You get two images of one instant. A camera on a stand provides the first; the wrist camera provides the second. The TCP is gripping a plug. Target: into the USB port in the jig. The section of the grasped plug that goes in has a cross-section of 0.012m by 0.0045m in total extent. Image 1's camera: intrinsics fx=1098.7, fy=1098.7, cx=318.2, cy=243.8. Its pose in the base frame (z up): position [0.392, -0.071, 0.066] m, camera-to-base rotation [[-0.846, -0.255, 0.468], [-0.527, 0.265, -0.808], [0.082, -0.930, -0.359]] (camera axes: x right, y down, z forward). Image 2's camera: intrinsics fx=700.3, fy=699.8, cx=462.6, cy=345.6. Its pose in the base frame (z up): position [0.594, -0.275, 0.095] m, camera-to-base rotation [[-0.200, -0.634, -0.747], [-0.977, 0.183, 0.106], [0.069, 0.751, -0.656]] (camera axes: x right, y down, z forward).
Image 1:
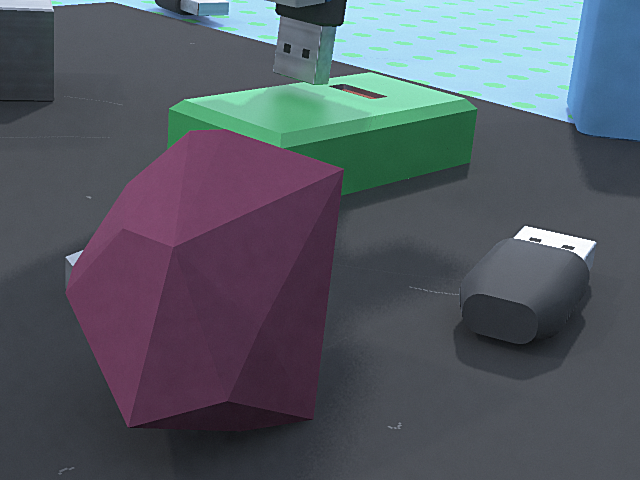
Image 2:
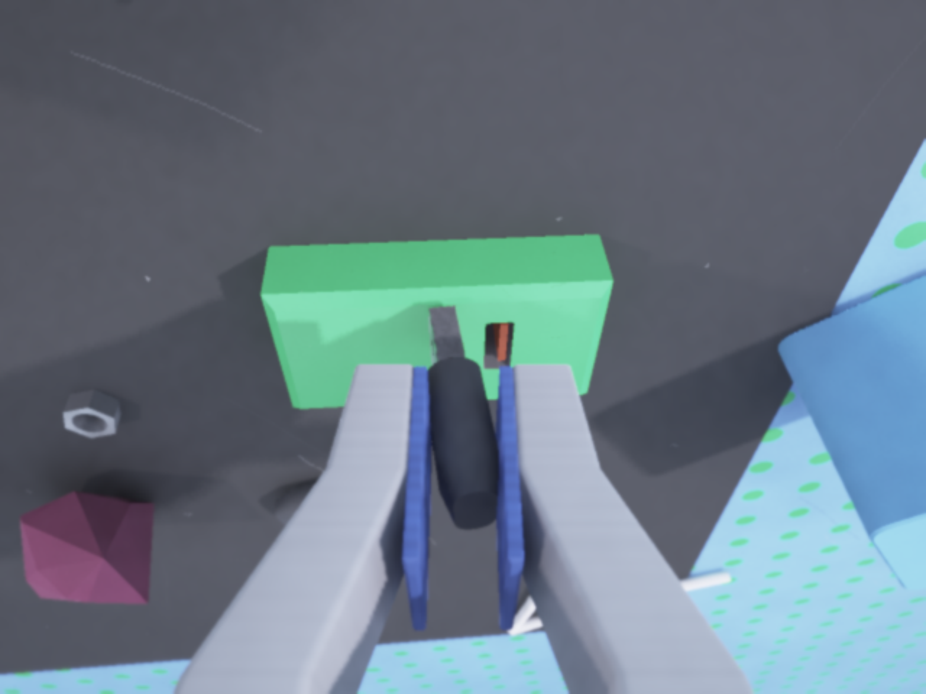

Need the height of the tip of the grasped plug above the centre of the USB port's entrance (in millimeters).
2.2 mm
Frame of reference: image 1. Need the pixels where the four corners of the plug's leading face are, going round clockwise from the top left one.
(272, 72), (287, 72), (328, 84), (313, 85)
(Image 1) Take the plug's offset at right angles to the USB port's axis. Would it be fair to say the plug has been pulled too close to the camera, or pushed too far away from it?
pulled
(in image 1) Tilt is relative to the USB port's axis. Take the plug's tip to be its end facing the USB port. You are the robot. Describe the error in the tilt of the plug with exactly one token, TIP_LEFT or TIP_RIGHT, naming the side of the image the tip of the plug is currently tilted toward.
TIP_LEFT
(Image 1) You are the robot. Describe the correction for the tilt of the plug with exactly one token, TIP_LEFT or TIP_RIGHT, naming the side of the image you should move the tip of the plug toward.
TIP_RIGHT
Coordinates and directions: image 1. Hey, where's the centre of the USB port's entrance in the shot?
(357, 91)
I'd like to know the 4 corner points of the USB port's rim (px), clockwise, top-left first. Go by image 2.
(485, 323), (515, 321), (510, 368), (482, 369)
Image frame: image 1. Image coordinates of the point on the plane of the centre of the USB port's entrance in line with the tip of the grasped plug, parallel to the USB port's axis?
(299, 88)
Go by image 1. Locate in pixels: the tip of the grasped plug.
(300, 78)
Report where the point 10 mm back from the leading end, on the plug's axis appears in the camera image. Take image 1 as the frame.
(307, 29)
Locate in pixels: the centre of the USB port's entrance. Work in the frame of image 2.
(498, 346)
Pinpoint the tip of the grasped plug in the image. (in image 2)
(442, 330)
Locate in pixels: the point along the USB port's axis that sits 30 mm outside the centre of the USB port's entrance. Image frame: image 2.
(518, 497)
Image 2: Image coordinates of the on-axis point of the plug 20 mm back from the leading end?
(460, 429)
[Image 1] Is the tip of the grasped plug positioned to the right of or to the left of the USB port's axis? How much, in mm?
Left, 12.0 mm
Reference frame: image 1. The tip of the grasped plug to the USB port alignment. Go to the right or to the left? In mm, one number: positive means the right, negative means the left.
12.0
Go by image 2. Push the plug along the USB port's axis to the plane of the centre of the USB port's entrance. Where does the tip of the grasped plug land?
(441, 321)
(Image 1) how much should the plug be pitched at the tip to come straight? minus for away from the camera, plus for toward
-3°
